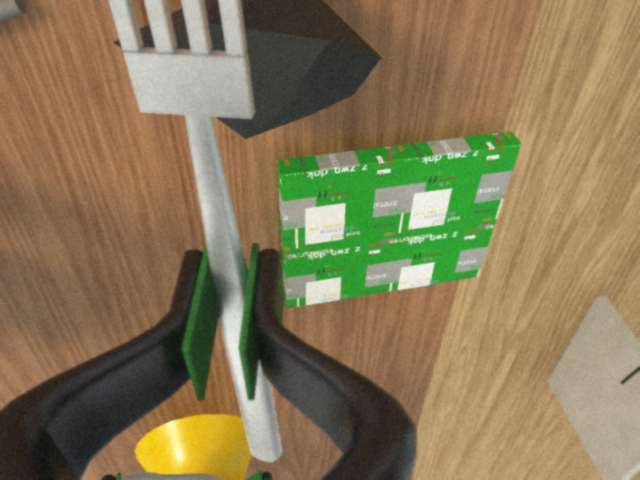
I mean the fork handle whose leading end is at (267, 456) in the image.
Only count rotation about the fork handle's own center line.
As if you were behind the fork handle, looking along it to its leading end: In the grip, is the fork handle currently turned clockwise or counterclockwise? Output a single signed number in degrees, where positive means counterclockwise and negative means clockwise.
-9
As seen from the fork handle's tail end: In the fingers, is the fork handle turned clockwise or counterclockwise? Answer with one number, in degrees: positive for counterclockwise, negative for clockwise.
-9
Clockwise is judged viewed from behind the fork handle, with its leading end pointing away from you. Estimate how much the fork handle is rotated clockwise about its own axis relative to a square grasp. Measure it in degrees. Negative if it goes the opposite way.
+9
